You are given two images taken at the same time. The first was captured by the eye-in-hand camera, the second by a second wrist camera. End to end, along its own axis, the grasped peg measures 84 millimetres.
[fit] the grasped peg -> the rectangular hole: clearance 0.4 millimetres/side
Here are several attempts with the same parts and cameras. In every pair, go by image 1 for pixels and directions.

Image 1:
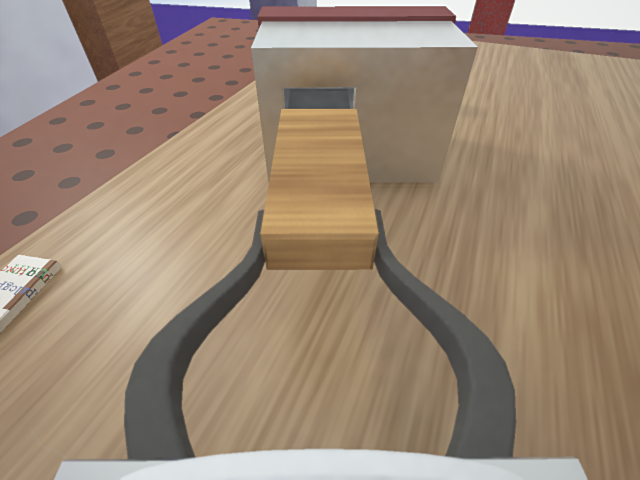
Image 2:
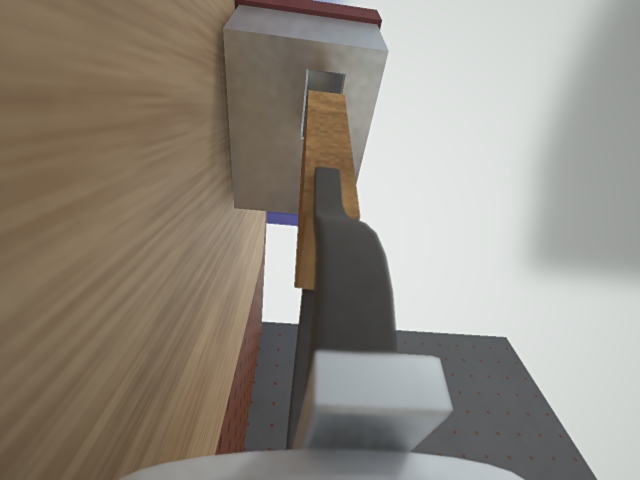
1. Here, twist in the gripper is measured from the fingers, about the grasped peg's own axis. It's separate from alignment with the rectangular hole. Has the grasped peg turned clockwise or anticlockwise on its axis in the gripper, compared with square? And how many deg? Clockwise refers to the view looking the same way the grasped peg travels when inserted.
0°
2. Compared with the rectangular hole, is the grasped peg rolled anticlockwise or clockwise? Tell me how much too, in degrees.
0°
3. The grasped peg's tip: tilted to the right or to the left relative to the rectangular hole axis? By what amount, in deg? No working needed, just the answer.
0°
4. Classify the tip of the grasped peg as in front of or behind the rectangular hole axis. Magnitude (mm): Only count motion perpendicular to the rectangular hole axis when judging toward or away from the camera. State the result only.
0.0 mm
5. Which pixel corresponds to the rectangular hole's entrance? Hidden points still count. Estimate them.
(318, 106)
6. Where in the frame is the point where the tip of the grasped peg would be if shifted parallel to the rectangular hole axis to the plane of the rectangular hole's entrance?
(318, 106)

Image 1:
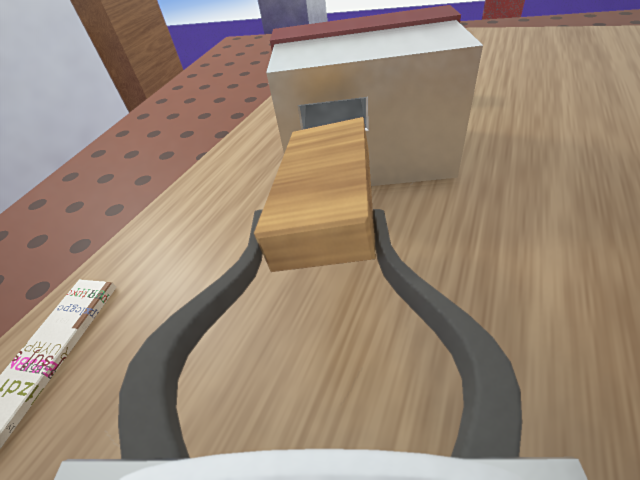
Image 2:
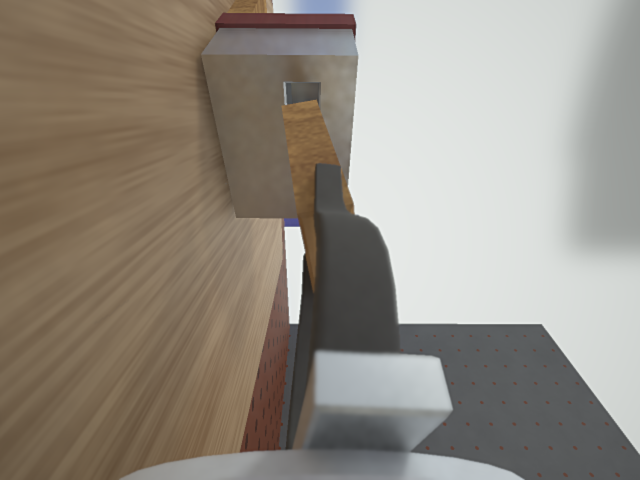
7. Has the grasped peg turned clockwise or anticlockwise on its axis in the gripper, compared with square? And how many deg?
13° anticlockwise
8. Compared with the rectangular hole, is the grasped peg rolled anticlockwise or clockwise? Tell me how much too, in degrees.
7° anticlockwise
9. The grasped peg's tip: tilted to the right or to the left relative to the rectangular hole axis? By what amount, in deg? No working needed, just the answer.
4° right
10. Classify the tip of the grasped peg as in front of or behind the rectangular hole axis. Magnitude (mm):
1.4 mm in front
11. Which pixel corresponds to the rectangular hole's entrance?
(333, 118)
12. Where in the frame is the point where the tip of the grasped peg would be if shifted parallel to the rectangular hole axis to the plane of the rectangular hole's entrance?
(329, 115)

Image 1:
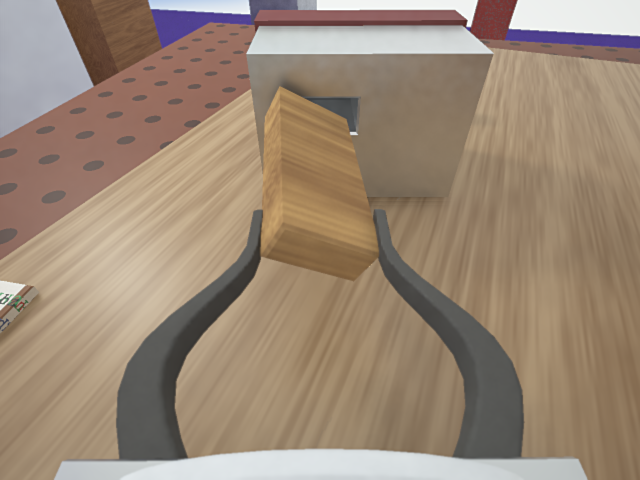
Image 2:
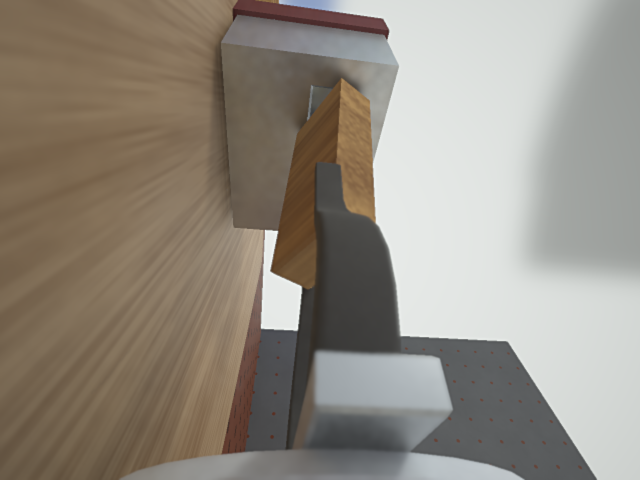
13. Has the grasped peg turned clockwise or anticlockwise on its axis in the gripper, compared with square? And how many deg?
30° clockwise
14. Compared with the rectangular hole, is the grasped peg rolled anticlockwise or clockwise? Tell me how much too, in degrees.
29° clockwise
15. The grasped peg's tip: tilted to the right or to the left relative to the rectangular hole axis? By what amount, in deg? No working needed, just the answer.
5° left
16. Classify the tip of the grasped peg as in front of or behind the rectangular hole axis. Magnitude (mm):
1.2 mm in front
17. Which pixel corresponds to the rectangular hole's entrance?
(320, 116)
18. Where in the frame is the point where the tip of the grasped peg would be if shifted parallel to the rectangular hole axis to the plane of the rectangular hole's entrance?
(306, 113)
